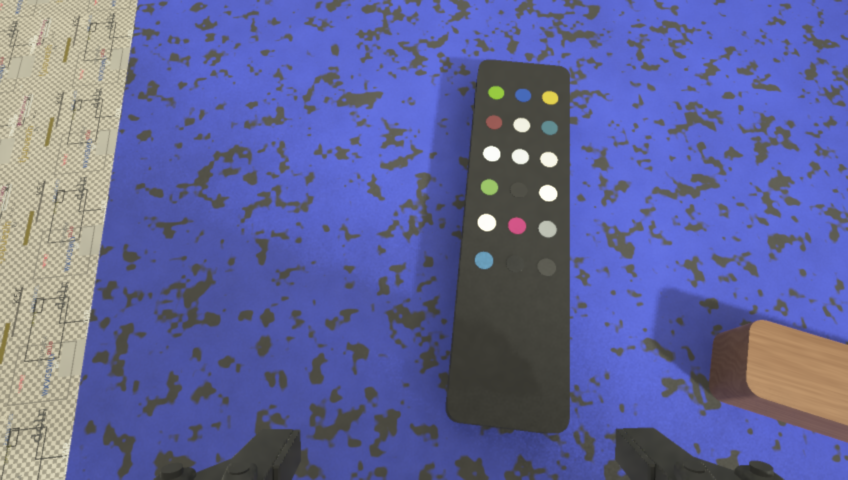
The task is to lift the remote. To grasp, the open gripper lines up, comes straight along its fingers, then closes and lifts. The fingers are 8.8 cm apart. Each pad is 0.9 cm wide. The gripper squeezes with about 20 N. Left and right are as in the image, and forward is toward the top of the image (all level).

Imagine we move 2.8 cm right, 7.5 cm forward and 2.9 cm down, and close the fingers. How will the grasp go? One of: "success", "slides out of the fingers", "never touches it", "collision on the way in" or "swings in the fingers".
success

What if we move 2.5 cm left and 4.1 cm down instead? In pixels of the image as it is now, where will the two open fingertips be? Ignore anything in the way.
[257, 442] and [502, 441]

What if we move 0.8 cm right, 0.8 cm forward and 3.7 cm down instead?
[350, 418] and [595, 417]

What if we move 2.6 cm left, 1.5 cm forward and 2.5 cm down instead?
[246, 394] and [504, 393]
